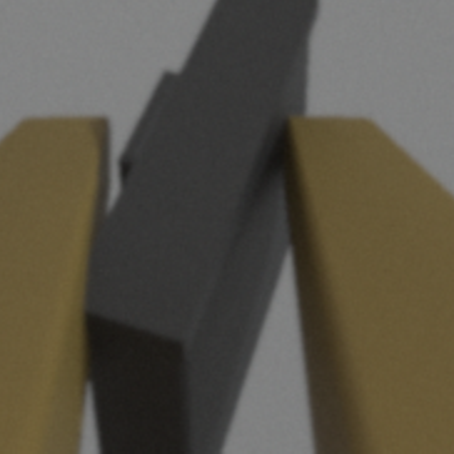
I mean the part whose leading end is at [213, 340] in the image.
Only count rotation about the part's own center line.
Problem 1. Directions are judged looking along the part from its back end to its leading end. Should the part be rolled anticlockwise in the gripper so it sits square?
Yes

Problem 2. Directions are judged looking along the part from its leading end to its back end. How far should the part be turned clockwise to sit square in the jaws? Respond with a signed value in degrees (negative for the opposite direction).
+19

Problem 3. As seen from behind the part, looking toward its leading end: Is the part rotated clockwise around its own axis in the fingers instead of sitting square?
Yes
